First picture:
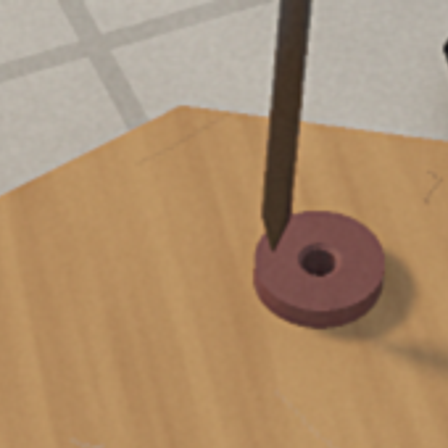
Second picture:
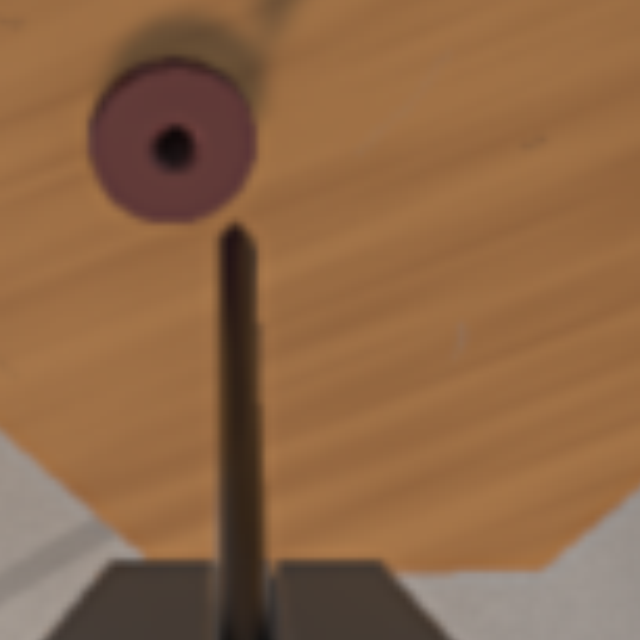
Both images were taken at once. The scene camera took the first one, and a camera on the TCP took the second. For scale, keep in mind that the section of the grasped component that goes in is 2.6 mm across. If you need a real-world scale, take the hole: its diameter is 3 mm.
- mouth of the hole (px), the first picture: (319, 259)
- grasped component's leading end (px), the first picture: (272, 250)
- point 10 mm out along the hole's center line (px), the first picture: (326, 179)
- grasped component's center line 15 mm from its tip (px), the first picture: (286, 105)
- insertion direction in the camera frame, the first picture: [0.02, 0.53, 0.85]
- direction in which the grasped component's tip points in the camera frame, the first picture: [-0.02, 0.64, 0.77]
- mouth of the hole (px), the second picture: (175, 148)
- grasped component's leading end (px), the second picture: (235, 223)
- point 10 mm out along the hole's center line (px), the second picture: (196, 204)
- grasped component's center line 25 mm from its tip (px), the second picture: (238, 384)
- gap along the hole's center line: 4.5 mm
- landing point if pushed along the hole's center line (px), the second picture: (225, 197)
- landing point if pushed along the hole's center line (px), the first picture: (270, 285)
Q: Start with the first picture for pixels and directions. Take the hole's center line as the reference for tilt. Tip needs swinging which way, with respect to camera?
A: Away from the camera.
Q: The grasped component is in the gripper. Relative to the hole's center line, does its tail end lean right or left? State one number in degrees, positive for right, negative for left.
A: 1
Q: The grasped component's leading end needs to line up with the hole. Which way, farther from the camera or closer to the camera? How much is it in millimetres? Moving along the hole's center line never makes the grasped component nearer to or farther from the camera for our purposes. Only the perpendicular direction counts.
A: 3.2 mm farther
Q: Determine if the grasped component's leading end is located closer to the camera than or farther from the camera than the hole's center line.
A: closer
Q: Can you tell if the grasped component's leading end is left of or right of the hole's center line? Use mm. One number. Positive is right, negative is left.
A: -4.0
